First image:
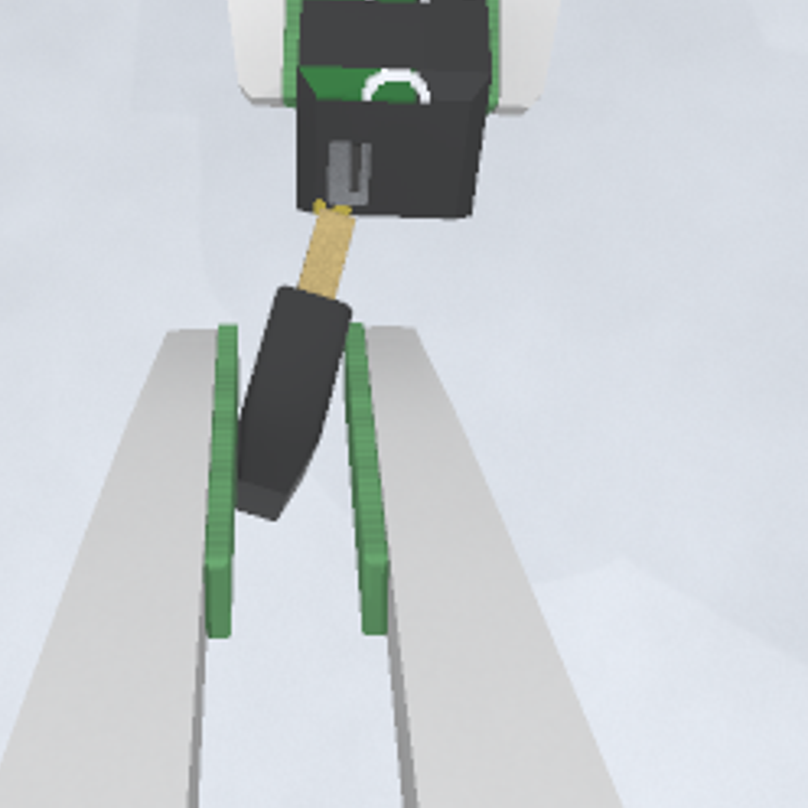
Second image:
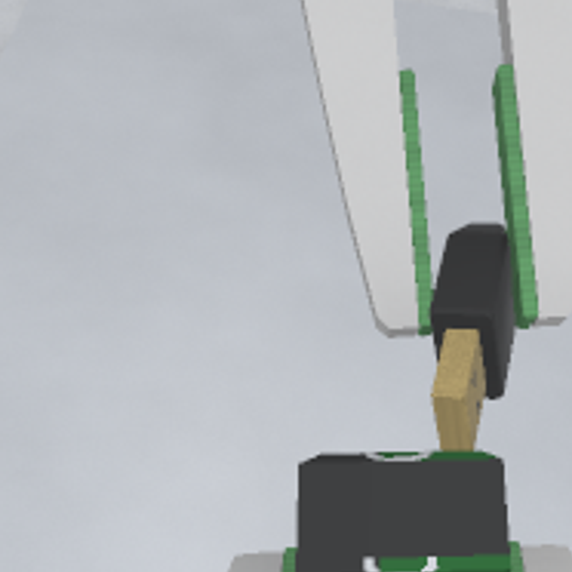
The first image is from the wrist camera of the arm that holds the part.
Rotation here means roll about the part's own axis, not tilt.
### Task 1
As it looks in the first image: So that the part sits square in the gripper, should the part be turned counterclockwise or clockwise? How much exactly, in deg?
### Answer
counterclockwise, 7°
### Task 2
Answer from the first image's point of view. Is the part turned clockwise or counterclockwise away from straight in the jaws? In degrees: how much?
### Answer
clockwise, 7°
